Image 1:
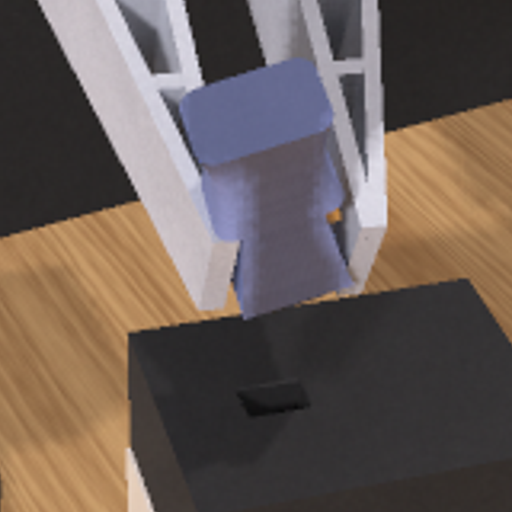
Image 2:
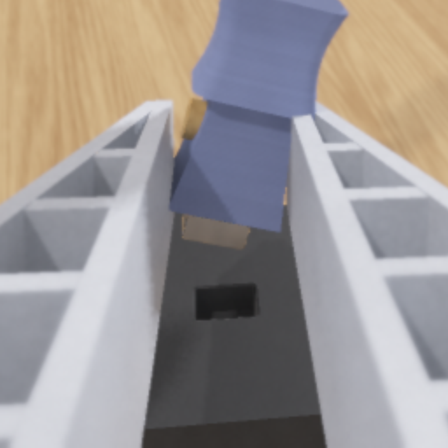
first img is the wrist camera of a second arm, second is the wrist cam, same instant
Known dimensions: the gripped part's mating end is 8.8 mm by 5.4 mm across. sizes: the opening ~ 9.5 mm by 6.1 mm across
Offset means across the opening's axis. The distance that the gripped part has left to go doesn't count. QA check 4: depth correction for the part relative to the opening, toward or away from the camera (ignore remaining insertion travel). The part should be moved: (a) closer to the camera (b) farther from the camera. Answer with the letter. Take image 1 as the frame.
a

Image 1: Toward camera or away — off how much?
3 mm away from the camera.

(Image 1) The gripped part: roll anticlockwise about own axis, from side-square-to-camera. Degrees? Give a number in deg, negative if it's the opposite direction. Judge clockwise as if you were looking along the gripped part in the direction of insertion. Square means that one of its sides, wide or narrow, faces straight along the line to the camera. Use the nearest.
7

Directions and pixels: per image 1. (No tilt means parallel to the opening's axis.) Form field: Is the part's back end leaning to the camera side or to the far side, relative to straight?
The back end leans 18° to the camera side.

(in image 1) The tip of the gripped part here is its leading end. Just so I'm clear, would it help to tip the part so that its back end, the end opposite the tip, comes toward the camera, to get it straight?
No

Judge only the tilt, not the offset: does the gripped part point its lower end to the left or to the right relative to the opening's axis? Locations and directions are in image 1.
Right

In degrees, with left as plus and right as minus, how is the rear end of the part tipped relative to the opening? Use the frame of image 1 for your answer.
+9°

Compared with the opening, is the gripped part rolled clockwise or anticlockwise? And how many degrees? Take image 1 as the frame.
Clockwise, 3 deg

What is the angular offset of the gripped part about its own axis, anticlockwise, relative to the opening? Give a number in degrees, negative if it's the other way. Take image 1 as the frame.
-3

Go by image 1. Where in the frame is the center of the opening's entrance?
(274, 397)

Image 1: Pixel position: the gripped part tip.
(290, 290)

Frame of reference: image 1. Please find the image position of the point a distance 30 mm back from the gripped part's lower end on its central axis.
(262, 146)

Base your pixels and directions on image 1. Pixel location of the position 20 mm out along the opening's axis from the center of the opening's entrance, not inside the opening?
(282, 286)

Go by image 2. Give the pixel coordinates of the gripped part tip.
(212, 234)

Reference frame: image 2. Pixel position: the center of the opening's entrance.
(225, 301)

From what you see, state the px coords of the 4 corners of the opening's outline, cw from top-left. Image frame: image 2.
(194, 287), (255, 284), (258, 315), (195, 319)

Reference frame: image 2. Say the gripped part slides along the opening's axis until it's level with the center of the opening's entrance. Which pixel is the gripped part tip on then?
(211, 316)

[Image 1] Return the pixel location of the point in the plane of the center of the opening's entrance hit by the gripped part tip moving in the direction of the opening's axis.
(283, 383)
